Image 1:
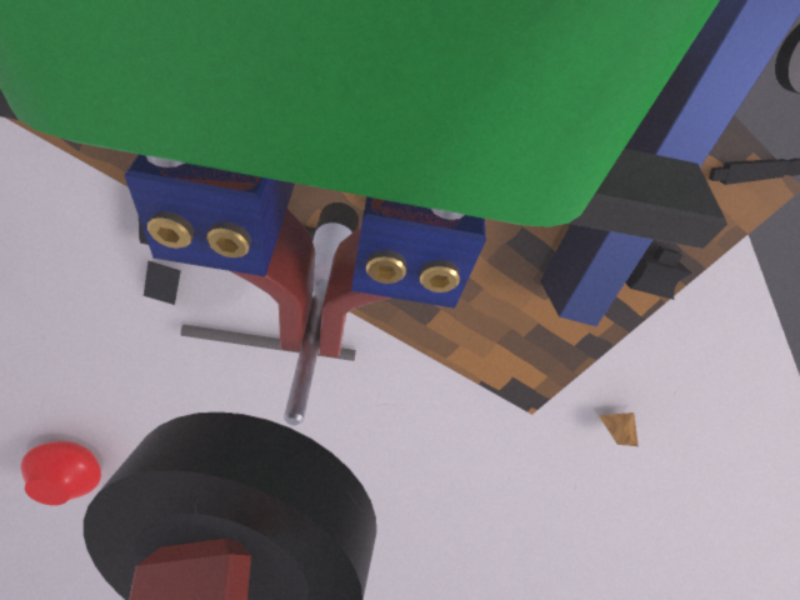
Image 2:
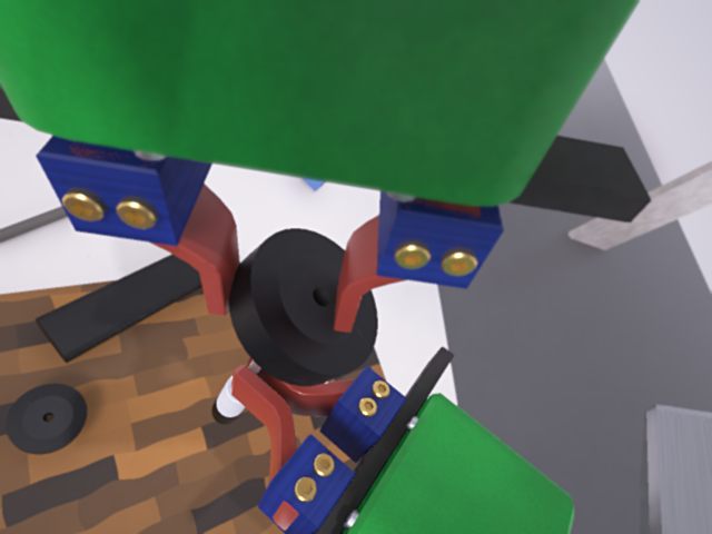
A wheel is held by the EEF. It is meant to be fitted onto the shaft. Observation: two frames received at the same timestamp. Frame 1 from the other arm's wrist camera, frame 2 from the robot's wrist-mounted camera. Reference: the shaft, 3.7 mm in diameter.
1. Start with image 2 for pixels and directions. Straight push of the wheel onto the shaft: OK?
No. Tilt the wheel's tail end 16 degrees left, pivoting on its leading end. Move the wheel 1.9 mm left and 2.1 mm down in the image. Then push it straight on.
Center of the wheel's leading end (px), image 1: (254, 506)
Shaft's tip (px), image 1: (292, 421)
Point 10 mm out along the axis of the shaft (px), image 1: (281, 473)
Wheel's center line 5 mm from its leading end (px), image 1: (240, 534)
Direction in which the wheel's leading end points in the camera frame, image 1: [0.14, -0.46, 0.88]
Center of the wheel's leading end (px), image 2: (295, 313)
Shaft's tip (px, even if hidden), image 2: (271, 343)
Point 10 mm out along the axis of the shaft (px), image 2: (281, 328)
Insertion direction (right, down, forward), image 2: [-0.42, 0.54, 0.73]
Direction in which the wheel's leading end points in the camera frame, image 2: [-0.66, 0.43, 0.62]
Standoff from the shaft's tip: 15.8 mm
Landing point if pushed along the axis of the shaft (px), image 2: (278, 337)
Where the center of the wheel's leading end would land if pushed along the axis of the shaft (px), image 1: (277, 419)
